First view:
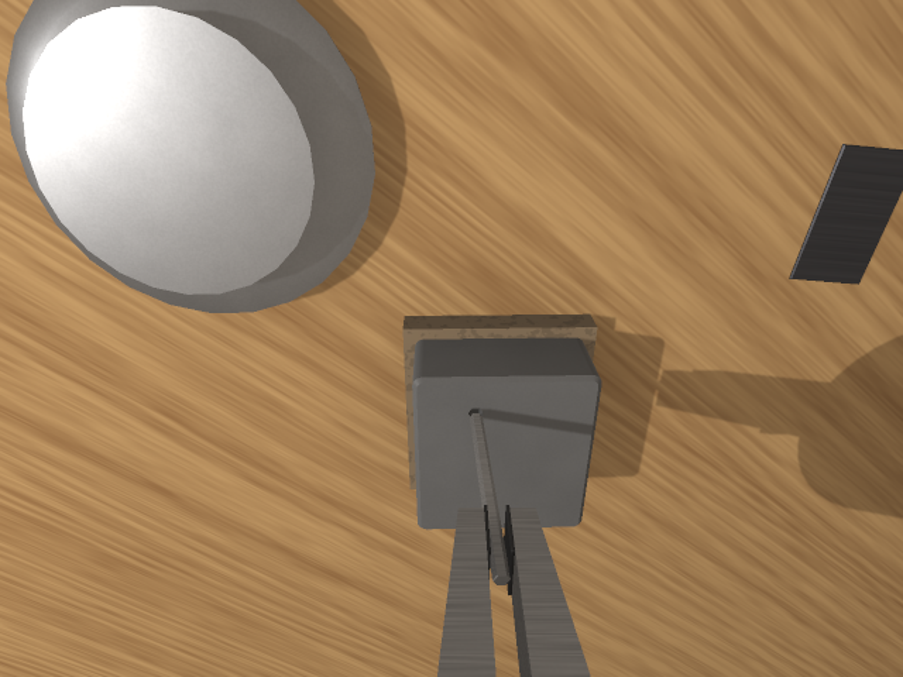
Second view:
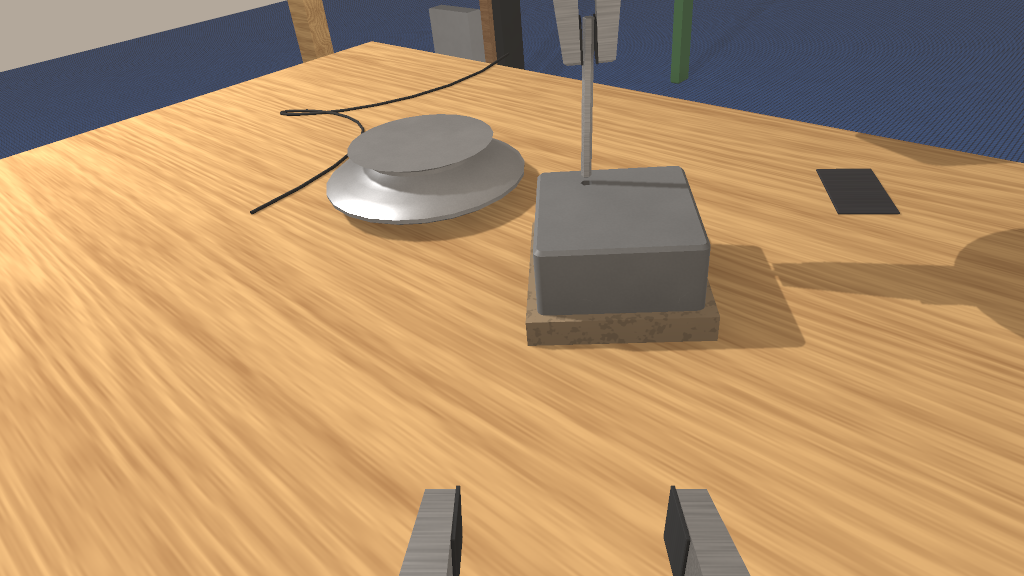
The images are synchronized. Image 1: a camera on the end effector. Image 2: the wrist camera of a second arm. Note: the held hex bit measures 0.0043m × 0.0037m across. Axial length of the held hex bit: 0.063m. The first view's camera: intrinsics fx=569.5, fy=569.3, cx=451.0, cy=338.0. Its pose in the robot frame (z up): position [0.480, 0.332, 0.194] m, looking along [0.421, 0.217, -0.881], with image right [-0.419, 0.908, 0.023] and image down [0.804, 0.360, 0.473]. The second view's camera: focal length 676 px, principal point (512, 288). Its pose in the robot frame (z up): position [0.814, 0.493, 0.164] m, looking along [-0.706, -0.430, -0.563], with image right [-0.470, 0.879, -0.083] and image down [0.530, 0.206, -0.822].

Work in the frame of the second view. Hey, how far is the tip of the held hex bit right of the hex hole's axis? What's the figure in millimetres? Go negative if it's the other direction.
-0.1
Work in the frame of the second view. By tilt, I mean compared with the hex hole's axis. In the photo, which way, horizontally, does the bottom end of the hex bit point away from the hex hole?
Left
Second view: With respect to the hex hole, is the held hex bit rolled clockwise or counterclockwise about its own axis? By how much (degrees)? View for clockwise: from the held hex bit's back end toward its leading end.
Unclear from this view: somewhere between 17 deg clockwise and 15 deg counterclockwise. I'd look again from closer, or from another side.
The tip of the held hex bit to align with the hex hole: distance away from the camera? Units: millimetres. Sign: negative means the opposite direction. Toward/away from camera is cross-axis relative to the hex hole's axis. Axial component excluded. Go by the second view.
-0.6
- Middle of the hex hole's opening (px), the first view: (475, 413)
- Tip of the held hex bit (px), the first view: (476, 417)
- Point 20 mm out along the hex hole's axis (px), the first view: (479, 452)
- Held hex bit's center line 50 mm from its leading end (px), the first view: (494, 536)
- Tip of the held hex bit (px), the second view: (586, 175)
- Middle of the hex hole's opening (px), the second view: (586, 182)
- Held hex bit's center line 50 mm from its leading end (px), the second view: (587, 53)
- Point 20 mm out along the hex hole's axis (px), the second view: (585, 137)
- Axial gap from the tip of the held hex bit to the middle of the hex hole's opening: 3.0 mm
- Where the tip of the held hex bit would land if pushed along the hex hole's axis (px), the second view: (586, 182)
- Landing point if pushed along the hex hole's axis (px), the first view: (475, 412)
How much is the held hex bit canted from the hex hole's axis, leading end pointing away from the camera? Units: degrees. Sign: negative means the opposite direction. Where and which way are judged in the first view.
-1
